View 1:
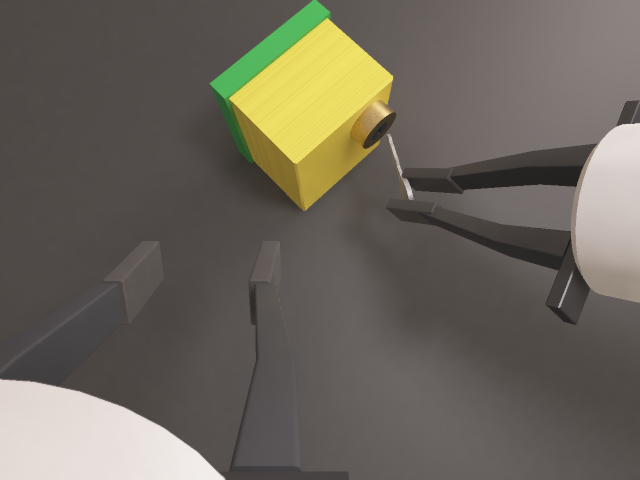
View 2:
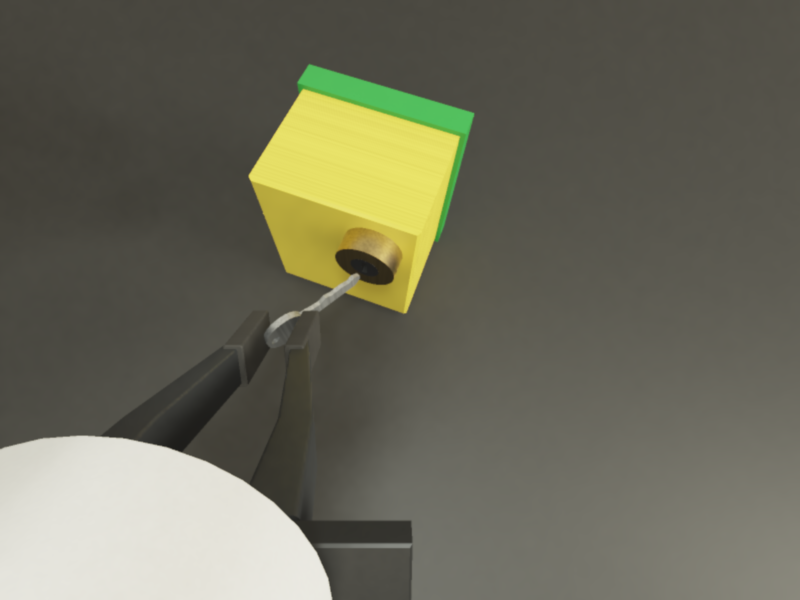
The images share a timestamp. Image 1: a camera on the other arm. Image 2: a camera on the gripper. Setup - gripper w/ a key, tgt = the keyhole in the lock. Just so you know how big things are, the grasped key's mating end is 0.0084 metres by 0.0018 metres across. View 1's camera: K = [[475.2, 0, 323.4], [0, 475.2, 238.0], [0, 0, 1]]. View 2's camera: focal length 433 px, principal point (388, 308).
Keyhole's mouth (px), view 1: (379, 130)
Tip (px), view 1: (388, 134)
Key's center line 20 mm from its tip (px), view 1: (397, 163)
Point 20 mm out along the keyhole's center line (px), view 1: (401, 151)
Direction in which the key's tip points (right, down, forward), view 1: [-0.24, -0.94, 0.24]
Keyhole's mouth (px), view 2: (364, 267)
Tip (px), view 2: (358, 275)
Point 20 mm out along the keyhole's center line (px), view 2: (348, 303)
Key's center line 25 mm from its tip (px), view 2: (314, 308)
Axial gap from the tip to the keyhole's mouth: 7.1 mm
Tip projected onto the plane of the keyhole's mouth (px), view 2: (364, 263)
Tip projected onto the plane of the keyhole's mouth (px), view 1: (380, 127)

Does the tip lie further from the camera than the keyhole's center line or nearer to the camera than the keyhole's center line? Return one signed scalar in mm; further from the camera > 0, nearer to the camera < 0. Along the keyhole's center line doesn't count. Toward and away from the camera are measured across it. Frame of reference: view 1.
-4.3

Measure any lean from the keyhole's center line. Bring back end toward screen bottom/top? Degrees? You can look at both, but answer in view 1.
Toward screen top, 26.9°

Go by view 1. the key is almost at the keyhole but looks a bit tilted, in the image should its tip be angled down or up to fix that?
its tip should be angled down.

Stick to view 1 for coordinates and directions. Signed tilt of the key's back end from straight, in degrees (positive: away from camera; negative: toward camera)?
-12.0°
